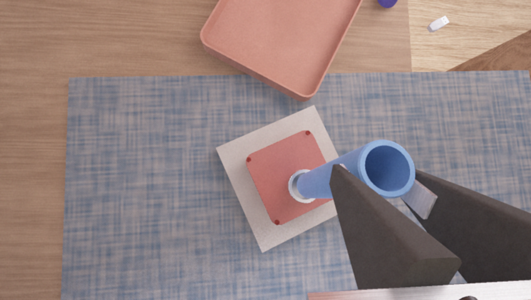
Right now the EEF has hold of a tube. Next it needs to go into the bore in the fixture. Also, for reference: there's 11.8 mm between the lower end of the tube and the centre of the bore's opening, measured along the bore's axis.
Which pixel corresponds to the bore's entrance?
(305, 186)
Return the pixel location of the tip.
(309, 185)
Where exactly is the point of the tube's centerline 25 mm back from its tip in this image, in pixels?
(315, 183)
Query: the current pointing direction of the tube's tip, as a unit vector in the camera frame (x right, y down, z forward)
[-0.06, 0.24, 0.97]
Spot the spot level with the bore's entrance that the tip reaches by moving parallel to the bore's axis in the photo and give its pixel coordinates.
(306, 184)
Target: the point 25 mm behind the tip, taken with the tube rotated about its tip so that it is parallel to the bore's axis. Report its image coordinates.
(316, 187)
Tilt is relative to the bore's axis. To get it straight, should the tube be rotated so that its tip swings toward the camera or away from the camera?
Toward the camera
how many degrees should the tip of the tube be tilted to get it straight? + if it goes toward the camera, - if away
+3°
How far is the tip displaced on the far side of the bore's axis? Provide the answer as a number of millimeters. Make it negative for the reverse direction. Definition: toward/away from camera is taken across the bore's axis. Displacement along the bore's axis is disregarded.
1.1
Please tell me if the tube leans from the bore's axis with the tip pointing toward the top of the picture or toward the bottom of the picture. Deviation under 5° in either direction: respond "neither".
Down
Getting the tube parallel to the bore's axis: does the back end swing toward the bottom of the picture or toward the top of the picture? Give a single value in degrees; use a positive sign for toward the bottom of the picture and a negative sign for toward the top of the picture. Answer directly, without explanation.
8
